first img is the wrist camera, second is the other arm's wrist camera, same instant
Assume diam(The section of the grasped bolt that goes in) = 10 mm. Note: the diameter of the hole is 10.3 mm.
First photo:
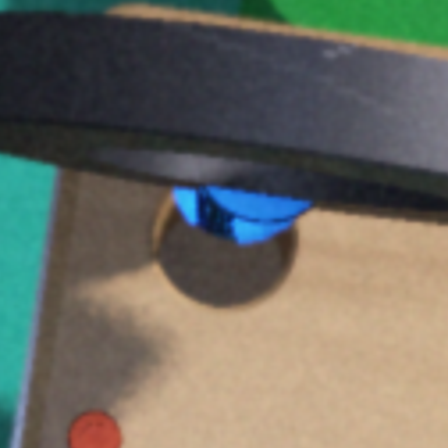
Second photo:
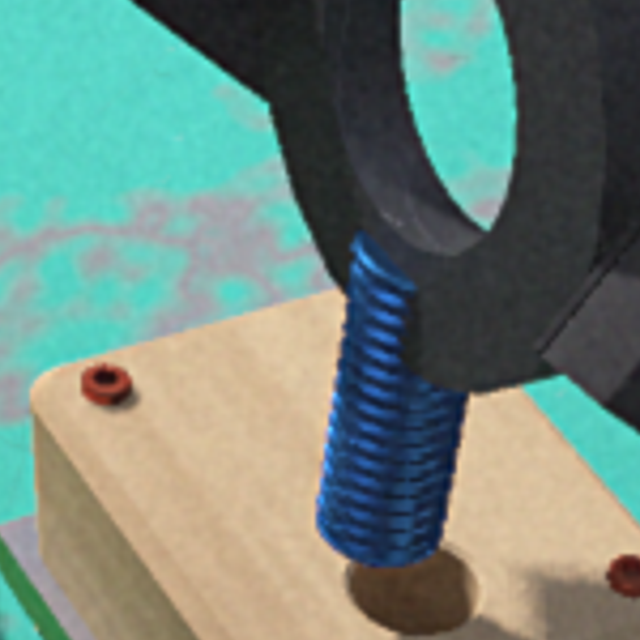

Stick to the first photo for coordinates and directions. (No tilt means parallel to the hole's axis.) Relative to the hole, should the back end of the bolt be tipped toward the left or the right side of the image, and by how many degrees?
Toward the left side, 2.6 degrees
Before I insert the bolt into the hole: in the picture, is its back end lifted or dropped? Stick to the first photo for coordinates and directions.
Dropped
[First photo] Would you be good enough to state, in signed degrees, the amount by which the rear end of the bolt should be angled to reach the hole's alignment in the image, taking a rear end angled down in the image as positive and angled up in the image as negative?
-6.1°
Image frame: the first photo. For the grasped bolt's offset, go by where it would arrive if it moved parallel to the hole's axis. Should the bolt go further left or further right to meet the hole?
left
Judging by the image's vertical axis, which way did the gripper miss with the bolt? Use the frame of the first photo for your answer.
Up
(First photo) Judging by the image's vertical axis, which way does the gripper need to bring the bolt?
Down
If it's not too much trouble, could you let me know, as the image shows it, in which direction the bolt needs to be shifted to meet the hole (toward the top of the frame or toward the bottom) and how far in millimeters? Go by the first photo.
Toward the bottom of the frame, 3 mm
